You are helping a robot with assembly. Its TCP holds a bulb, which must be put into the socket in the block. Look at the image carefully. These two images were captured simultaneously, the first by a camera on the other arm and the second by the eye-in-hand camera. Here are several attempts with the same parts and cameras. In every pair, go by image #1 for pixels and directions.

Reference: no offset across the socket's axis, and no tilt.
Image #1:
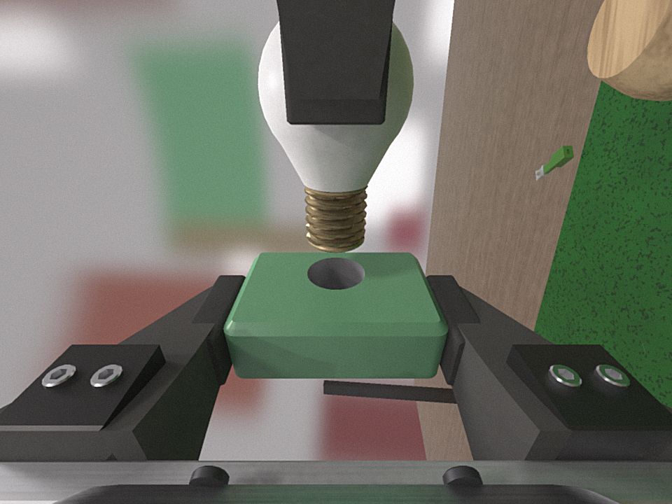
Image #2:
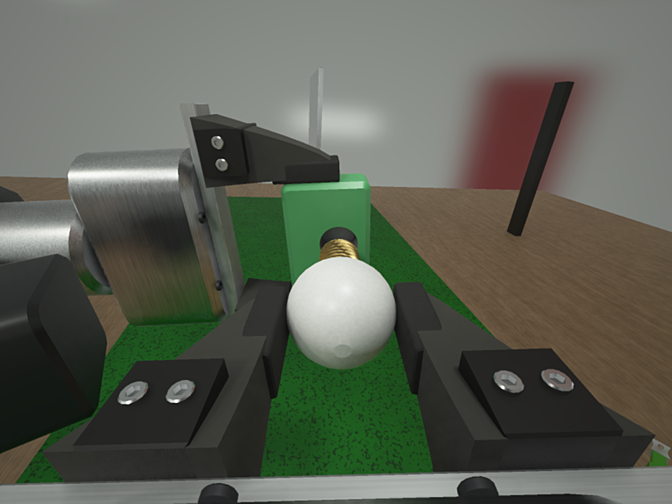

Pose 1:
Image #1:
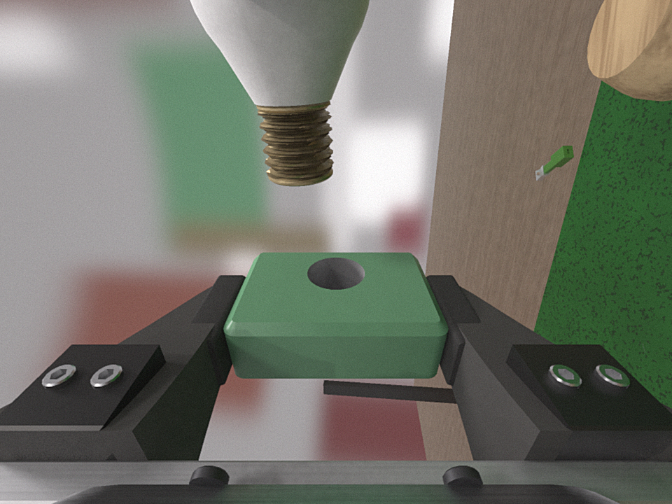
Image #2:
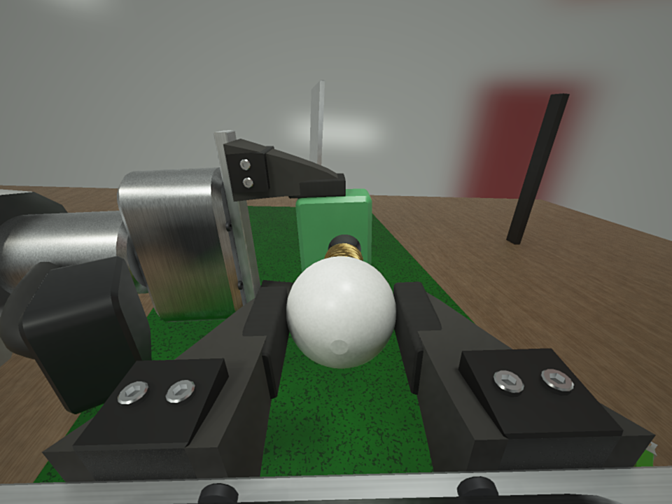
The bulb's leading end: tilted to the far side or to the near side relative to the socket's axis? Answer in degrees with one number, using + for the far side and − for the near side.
3
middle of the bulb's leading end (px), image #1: [301, 175]
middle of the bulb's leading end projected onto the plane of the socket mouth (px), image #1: [306, 274]
